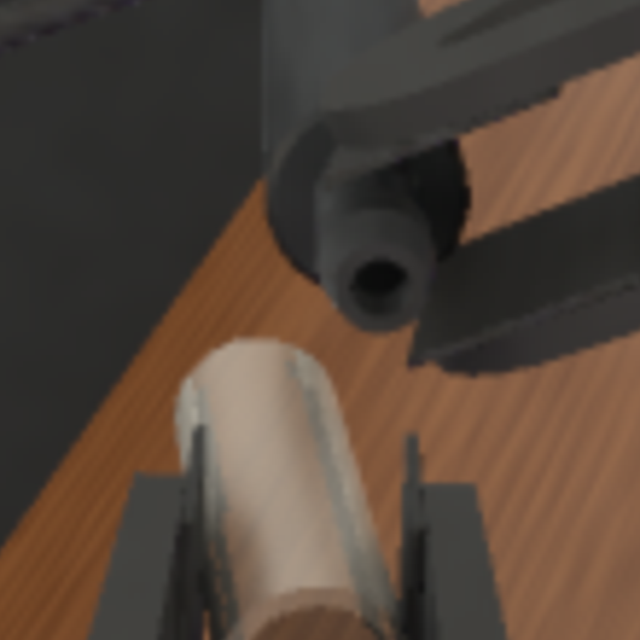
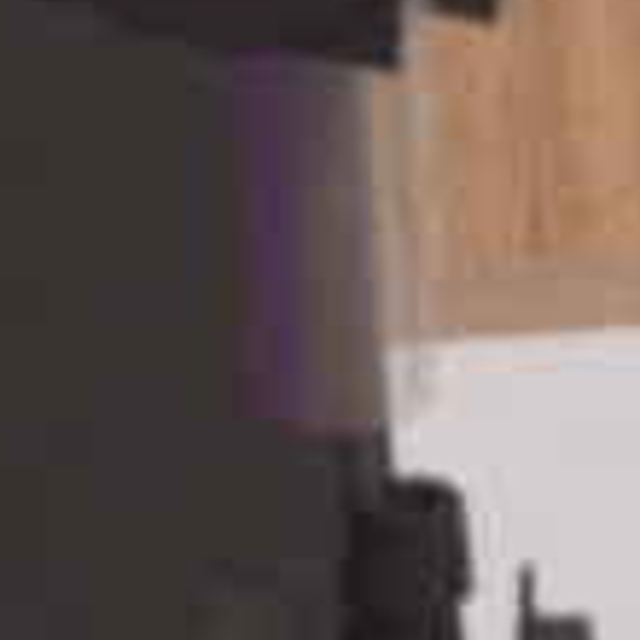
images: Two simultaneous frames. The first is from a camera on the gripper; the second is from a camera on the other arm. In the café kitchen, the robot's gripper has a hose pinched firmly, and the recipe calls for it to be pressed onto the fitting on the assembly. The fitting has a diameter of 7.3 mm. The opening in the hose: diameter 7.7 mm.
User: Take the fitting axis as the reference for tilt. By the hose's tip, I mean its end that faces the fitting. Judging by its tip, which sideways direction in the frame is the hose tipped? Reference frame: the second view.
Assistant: Right

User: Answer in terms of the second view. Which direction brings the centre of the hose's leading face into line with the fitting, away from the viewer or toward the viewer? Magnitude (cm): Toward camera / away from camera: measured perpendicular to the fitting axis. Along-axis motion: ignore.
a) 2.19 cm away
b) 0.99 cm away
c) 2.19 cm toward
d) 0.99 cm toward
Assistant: d

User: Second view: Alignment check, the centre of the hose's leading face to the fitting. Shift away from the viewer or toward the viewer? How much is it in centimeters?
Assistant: 0.99 cm toward

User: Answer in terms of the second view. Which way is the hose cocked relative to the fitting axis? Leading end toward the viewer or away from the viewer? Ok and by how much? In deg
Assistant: 3.0 degrees away
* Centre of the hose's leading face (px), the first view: (256, 414)
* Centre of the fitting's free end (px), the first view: (380, 288)
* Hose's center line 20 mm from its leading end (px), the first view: (286, 545)
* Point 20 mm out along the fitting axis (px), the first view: (396, 391)
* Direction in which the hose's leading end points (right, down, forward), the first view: [-0.09, -0.40, 0.91]
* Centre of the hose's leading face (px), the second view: (347, 396)
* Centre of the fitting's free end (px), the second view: (411, 496)
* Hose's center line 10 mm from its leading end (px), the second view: (339, 226)
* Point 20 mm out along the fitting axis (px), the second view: (429, 124)
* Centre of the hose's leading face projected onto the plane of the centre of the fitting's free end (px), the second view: (346, 416)
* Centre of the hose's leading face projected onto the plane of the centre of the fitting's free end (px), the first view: (256, 408)

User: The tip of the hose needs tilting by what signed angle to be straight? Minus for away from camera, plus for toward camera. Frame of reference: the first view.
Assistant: -2.8°
